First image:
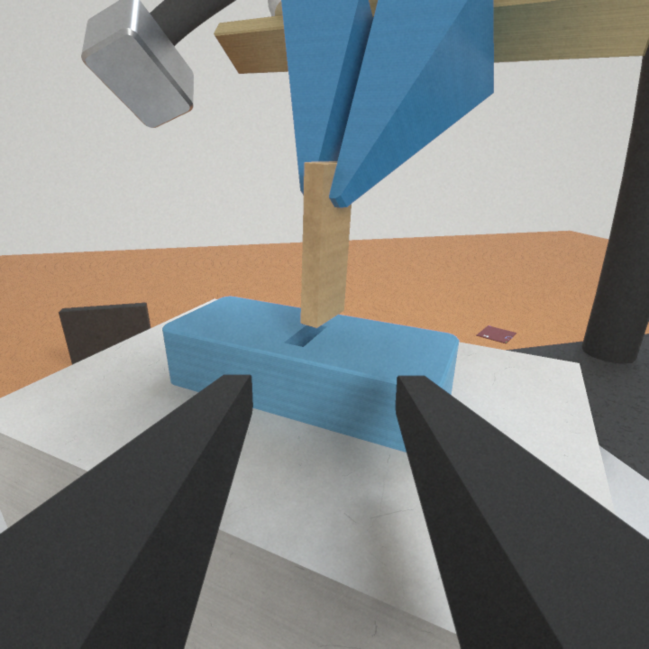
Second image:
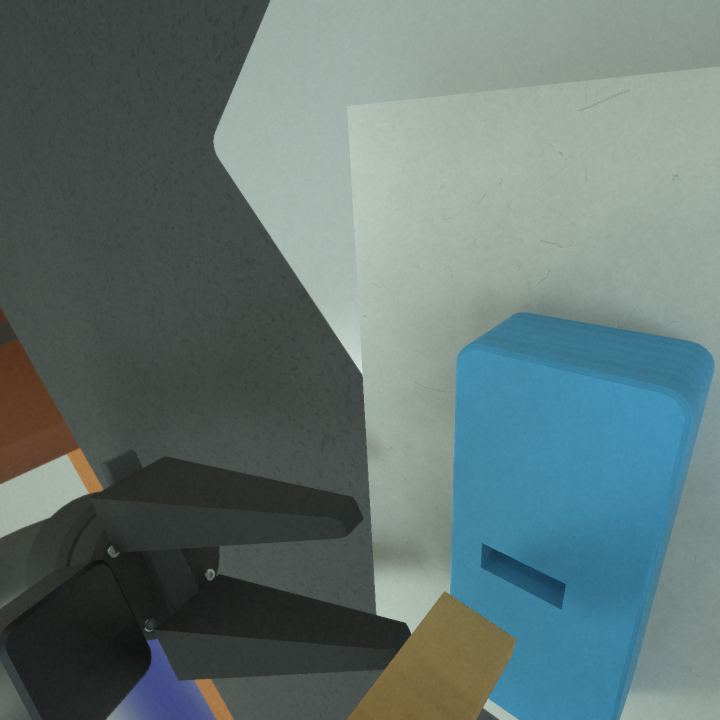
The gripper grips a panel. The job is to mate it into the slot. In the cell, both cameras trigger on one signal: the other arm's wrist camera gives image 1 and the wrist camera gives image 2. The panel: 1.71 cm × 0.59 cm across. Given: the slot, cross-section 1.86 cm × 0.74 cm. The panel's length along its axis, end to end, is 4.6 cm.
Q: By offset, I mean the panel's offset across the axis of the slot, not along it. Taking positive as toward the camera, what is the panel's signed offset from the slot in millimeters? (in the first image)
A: +8.1 mm
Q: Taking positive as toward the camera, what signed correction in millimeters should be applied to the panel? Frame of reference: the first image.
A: -8.1 mm
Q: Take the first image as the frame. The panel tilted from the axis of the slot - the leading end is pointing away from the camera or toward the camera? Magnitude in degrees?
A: 1° away
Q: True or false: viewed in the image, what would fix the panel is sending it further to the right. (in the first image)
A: False
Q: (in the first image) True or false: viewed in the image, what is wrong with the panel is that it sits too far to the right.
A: True
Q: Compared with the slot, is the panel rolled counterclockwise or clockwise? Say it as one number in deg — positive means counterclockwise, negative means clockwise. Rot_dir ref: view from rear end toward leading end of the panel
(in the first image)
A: -6
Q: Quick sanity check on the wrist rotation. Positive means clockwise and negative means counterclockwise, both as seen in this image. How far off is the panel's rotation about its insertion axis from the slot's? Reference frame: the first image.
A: 6°
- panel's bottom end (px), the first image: [323, 317]
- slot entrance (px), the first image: [306, 334]
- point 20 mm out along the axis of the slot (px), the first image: [305, 278]
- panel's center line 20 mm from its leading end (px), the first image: [326, 255]
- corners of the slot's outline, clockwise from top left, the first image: [283, 342], [308, 323], [327, 326], [303, 347]
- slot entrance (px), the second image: [520, 575]
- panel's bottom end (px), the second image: [477, 621]
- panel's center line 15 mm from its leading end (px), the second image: [440, 677]
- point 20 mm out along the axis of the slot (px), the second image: [476, 643]
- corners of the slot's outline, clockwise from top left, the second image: [482, 543], [565, 584], [561, 609], [480, 567]
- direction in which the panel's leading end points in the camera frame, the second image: [0.64, -0.39, 0.66]
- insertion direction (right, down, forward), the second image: [0.64, -0.35, 0.68]
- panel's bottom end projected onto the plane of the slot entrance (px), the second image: [497, 592]
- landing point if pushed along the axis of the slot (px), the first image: [323, 344]
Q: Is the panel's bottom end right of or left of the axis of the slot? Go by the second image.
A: left
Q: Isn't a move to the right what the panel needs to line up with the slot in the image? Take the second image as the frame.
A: Yes
